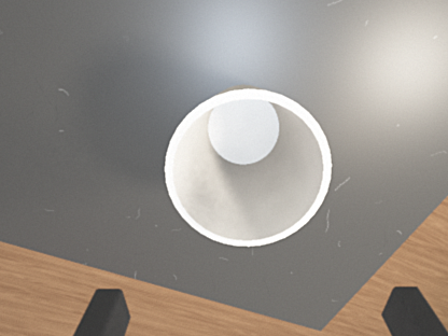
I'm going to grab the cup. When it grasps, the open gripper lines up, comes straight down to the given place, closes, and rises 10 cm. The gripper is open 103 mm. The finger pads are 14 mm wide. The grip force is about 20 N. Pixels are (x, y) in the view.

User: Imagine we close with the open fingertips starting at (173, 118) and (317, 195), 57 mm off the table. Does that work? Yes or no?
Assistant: Yes
